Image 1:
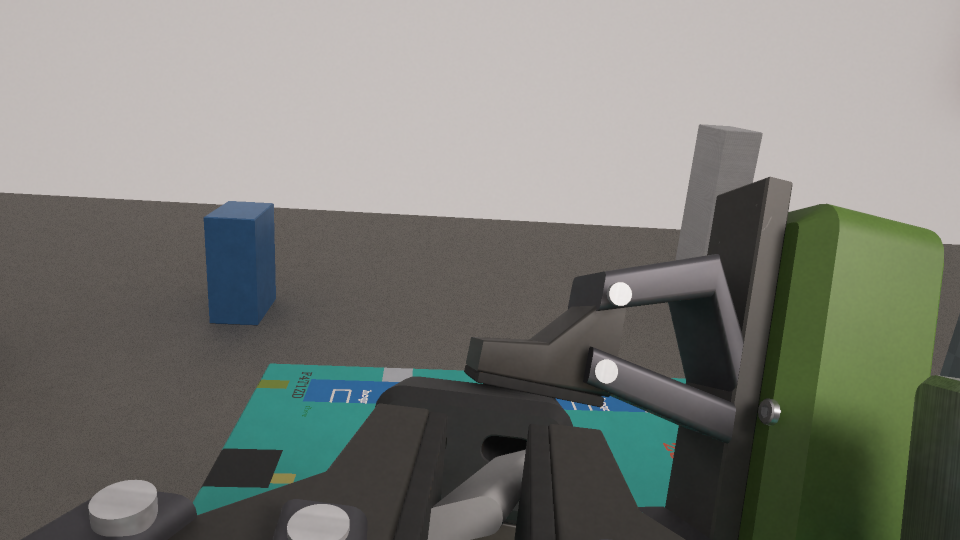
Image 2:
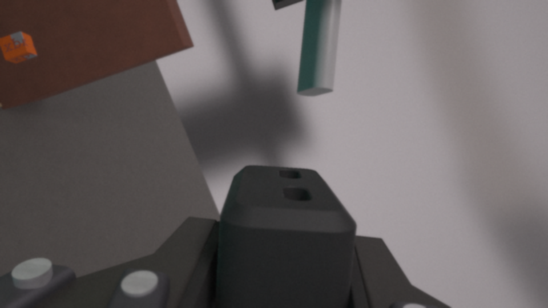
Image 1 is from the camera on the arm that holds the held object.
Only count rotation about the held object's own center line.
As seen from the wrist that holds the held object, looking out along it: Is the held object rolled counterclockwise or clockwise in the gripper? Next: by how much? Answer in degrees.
Counterclockwise, 21 degrees
